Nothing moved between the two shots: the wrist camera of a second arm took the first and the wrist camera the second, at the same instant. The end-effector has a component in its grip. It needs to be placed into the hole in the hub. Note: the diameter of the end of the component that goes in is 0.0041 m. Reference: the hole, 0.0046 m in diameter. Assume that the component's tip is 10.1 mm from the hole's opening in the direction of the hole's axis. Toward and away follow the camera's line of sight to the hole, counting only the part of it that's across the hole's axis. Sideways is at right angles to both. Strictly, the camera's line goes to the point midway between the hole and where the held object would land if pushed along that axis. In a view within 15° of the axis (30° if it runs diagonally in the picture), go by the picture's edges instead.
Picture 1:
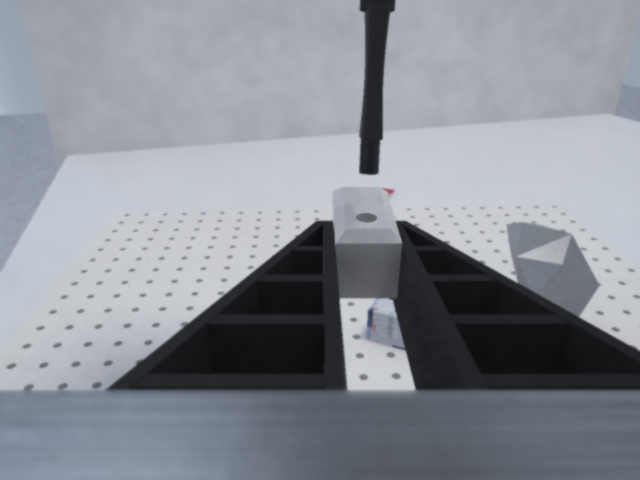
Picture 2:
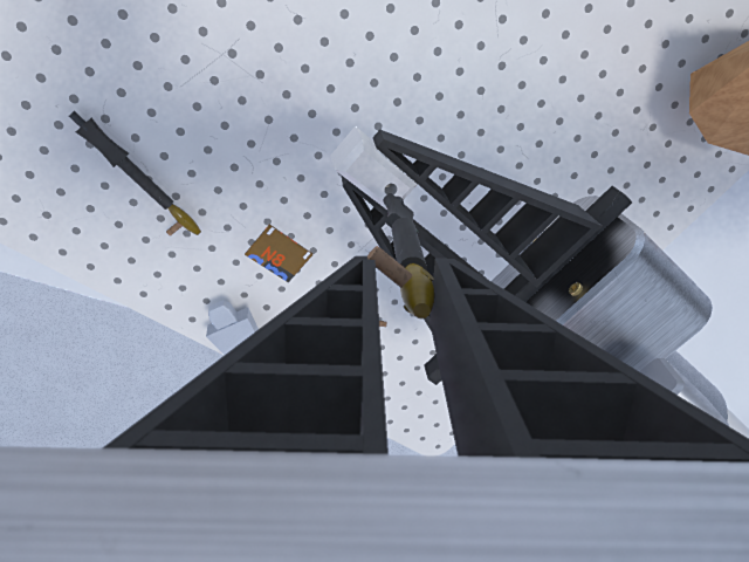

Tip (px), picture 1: (368, 173)
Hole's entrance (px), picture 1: (366, 217)
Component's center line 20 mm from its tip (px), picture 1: (374, 71)
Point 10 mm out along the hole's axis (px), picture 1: (368, 174)
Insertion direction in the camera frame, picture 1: [0.00, 0.87, 0.49]
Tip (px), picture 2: (397, 201)
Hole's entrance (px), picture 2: (390, 189)
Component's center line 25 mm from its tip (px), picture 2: (402, 223)
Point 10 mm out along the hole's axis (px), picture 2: (397, 201)
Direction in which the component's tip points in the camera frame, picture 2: [-0.02, -0.37, 0.93]
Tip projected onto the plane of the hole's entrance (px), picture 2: (390, 189)
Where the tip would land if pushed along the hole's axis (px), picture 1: (366, 217)
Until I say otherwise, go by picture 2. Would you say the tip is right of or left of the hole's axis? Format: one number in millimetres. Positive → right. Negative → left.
0.0
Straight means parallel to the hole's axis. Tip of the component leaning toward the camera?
No
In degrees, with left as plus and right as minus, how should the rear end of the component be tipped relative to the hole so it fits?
-4°
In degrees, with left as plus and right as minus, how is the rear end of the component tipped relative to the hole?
+4°
